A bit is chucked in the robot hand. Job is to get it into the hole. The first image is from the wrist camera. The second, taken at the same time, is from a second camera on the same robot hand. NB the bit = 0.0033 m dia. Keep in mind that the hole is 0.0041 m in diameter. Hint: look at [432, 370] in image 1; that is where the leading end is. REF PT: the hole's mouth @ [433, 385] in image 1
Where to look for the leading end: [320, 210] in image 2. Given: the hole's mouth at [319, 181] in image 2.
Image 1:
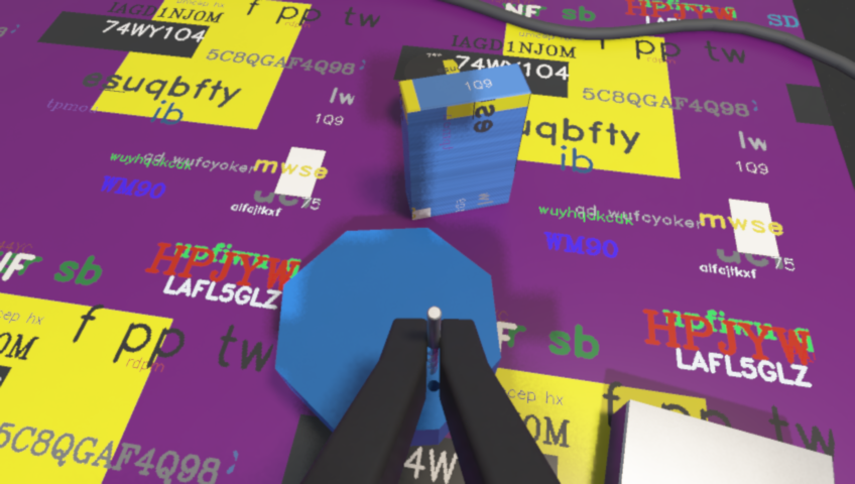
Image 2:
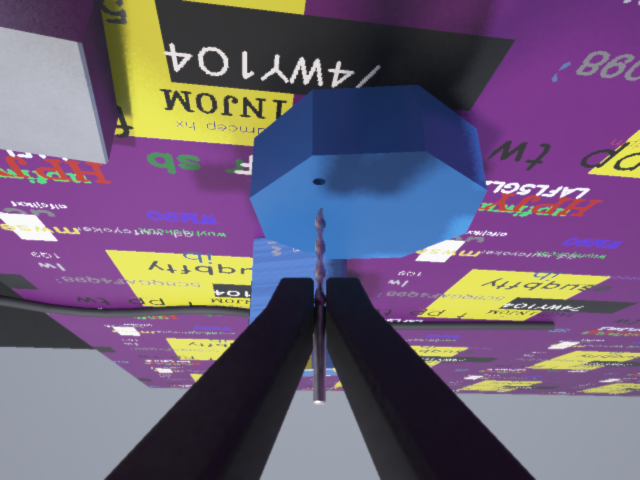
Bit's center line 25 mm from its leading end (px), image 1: [433, 349]
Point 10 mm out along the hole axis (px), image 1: [433, 376]
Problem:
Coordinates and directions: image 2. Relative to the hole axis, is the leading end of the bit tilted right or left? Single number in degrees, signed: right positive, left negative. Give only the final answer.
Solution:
0.3
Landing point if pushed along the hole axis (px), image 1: [432, 378]
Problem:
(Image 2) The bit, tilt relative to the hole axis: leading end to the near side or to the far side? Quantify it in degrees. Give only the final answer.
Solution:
5.5 degrees to the far side
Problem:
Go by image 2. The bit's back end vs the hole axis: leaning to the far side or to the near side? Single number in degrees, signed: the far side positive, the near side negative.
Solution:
-5.5
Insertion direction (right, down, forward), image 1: [0.00, 0.53, 0.85]
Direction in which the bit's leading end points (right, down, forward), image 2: [0.01, -0.86, 0.50]
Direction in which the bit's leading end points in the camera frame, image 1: [0.00, 0.44, 0.90]
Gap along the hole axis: 9 mm
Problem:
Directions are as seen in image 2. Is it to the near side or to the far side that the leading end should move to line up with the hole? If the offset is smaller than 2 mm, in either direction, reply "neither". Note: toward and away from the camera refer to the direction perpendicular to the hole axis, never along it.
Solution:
Near side
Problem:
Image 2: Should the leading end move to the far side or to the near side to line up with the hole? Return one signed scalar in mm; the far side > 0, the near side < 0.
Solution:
-2
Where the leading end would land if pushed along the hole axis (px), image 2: [320, 185]
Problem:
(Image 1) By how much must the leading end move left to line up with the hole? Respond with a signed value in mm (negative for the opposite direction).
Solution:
0
